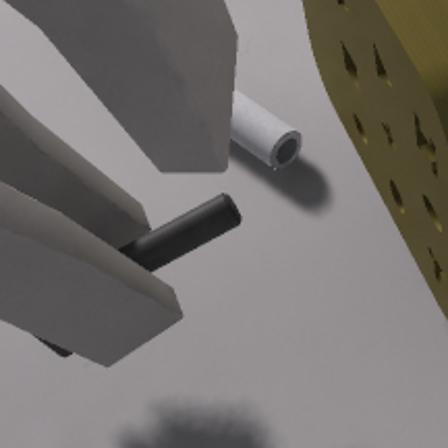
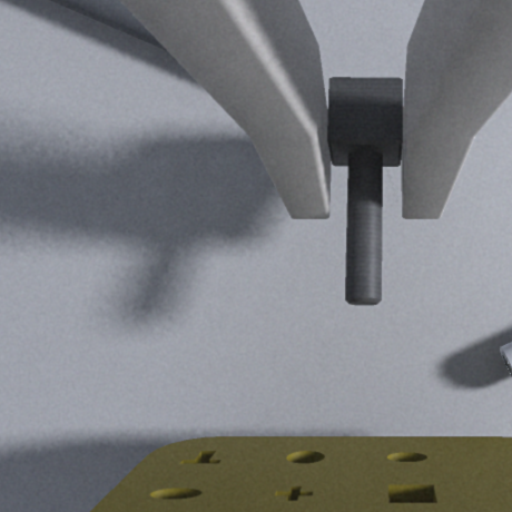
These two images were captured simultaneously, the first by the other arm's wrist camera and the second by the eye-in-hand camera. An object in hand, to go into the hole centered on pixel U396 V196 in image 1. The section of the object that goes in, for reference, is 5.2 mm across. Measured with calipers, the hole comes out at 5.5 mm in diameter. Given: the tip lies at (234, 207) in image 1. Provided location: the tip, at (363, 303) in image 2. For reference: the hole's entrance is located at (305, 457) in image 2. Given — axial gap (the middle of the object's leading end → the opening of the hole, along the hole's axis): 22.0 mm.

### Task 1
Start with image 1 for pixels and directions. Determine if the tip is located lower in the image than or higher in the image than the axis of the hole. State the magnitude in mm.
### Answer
Higher, 6.8 mm
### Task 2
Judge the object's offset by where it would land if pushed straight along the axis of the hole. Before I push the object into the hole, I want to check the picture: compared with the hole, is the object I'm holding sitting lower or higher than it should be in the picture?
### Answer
higher
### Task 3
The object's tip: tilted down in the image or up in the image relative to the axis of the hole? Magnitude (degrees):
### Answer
Up, 8°
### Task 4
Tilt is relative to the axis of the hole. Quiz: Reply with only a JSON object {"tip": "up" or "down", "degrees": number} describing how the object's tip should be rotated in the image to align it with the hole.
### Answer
{"tip": "down", "degrees": 8}
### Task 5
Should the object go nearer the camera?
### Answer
Yes
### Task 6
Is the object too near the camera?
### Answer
No
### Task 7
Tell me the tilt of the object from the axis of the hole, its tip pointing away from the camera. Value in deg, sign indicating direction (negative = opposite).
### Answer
-11
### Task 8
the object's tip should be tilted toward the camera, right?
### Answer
no
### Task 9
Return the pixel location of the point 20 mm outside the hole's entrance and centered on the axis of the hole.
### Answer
(266, 245)
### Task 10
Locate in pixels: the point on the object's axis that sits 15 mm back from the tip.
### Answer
(142, 256)
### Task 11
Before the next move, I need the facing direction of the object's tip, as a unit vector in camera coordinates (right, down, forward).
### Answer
[0.88, -0.48, 0.03]
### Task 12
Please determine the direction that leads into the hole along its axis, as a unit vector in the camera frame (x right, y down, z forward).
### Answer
[0.91, -0.35, 0.24]
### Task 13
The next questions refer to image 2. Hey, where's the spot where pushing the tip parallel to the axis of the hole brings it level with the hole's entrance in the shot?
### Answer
(363, 458)
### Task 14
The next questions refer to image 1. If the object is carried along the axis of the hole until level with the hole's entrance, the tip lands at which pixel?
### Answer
(375, 155)
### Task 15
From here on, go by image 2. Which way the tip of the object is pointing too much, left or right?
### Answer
It points too much to the left.
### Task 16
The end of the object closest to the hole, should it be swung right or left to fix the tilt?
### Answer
It should be swung right.
